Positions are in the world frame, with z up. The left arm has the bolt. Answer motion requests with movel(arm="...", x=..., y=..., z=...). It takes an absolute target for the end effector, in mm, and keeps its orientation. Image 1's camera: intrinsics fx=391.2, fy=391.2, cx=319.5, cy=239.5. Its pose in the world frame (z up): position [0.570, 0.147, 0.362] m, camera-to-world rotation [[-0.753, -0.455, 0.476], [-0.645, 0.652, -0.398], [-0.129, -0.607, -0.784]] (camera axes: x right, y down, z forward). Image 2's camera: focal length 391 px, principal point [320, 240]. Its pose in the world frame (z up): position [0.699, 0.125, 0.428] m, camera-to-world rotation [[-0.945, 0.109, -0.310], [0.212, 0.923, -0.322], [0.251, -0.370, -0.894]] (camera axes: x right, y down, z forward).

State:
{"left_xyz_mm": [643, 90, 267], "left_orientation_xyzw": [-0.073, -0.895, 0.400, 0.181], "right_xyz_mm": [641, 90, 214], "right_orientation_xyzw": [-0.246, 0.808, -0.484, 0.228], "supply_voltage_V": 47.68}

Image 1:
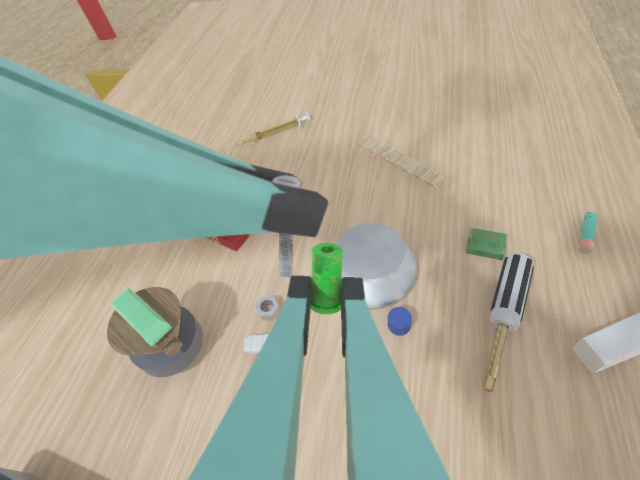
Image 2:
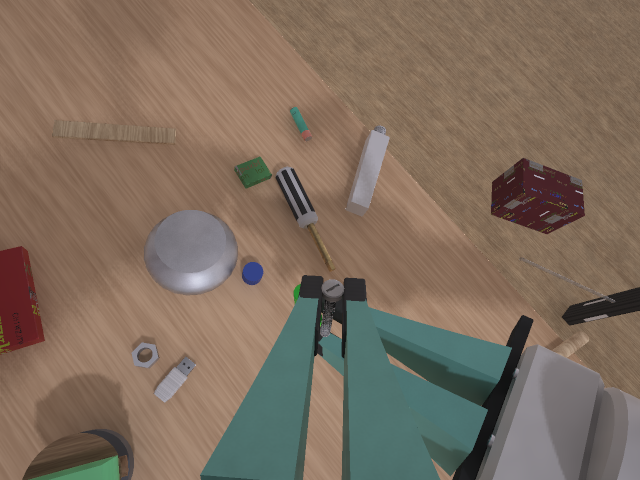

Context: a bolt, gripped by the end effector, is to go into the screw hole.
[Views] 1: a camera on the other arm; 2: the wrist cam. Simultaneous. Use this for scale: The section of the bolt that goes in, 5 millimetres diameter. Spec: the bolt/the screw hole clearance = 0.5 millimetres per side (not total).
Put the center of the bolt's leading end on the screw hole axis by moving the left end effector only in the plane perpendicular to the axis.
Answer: movel(arm="left", x=645, y=65, z=256)
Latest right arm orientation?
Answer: [-0.246, 0.808, -0.484, 0.228]
